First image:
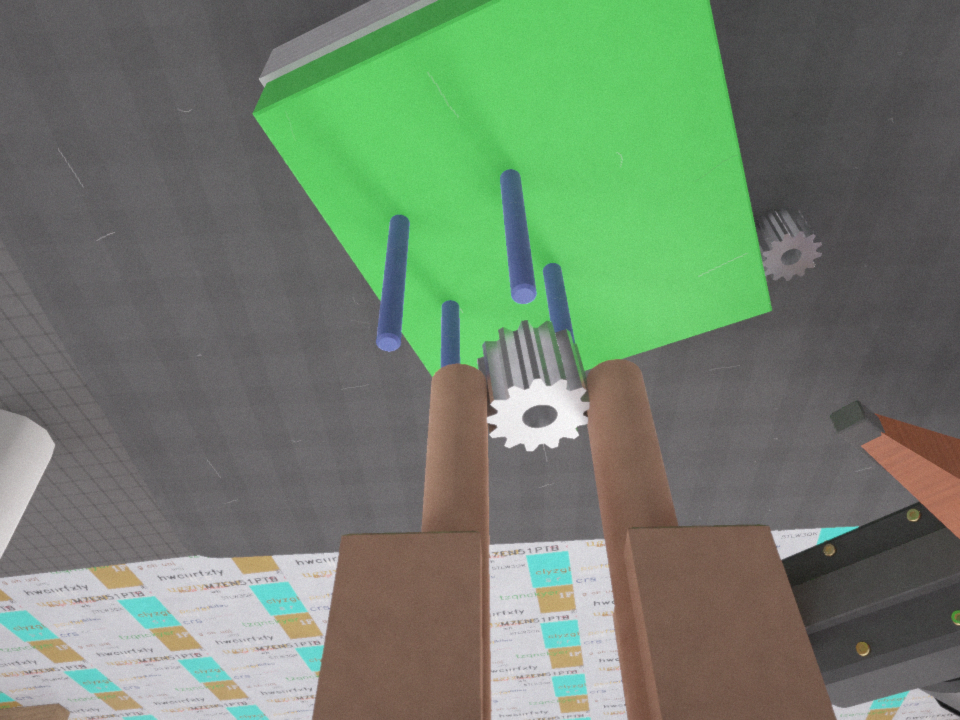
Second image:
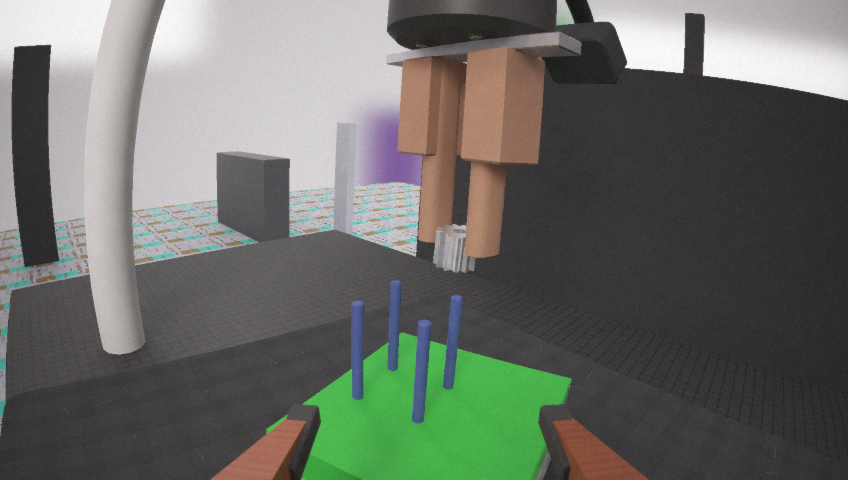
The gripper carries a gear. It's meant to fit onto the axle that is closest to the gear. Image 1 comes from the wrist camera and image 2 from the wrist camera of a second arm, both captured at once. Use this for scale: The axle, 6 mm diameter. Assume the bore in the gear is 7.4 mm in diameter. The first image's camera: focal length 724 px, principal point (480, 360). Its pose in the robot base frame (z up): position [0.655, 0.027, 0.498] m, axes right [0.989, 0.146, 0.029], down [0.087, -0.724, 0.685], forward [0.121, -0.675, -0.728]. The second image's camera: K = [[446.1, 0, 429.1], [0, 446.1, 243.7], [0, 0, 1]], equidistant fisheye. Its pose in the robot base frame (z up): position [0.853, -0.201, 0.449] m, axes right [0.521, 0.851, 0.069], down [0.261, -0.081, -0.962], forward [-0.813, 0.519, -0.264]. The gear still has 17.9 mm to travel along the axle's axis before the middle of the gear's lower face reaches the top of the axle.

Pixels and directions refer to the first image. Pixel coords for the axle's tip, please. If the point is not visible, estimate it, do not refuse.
(524, 295)

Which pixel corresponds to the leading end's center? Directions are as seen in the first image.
(527, 357)

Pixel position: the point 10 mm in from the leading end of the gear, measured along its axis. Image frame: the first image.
(534, 391)

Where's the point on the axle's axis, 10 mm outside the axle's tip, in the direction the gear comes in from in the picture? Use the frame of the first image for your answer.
(527, 323)

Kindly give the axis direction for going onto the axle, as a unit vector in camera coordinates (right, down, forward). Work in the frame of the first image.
[-0.03, -0.68, 0.73]

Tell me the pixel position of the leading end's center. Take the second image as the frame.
(455, 263)

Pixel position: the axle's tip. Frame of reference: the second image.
(457, 296)

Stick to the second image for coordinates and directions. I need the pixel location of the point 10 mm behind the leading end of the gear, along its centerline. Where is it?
(457, 244)

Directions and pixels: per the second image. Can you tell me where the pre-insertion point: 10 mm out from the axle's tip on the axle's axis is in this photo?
(458, 278)

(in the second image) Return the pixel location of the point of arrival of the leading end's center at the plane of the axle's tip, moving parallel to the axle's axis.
(452, 297)

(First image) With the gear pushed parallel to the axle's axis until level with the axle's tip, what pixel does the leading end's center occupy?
(521, 305)

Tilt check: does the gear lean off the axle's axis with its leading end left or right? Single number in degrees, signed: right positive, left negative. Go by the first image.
-4

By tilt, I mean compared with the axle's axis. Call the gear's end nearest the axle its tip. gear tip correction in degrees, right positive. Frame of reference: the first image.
4

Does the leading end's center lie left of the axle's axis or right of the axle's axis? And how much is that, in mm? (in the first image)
0.8 mm left

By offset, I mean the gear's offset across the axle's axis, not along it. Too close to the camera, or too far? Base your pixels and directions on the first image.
Too far.

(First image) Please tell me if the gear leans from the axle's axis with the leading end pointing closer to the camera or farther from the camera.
Closer
